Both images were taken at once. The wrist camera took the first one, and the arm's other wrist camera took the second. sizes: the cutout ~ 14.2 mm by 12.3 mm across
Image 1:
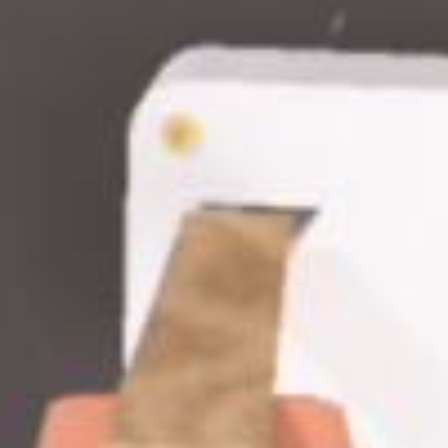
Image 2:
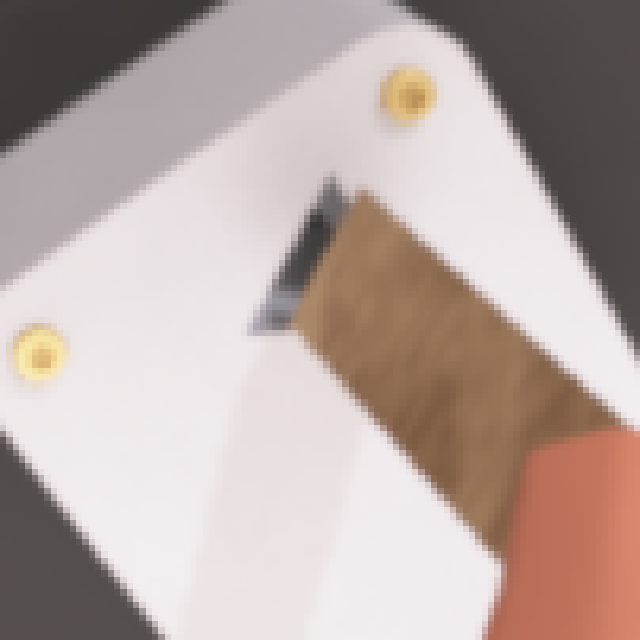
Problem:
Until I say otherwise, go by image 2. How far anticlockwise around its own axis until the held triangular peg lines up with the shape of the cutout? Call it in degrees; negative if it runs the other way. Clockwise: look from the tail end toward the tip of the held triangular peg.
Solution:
-2

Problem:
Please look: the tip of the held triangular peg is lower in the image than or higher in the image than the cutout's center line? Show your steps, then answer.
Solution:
Tip at (359, 267), cutout at (331, 275)
Gap along the axis ≈ 5.4 mm
Pushed straight in, it lands at (335, 243)
Its miss has a component of 30.3 px toward the top of the picture
Scale that way ≈ 12.32 px/mm
Offset = 30.3 / 12.32 = 2.5 mm
Answer: higher
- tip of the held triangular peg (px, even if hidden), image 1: (237, 239)
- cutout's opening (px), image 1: (258, 240)
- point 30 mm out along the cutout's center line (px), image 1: (243, 331)
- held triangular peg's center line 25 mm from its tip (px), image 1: (221, 316)
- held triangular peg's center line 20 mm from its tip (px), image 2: (461, 368)
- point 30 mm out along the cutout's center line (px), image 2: (482, 431)
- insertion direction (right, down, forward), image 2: [-0.44, -0.39, 0.81]
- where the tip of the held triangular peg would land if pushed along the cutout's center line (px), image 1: (240, 226)

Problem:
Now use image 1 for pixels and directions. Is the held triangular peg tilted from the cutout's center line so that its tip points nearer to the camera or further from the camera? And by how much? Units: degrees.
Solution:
0°

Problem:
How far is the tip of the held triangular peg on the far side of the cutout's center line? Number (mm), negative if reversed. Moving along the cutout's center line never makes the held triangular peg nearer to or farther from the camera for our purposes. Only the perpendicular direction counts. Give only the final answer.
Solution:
-1.2
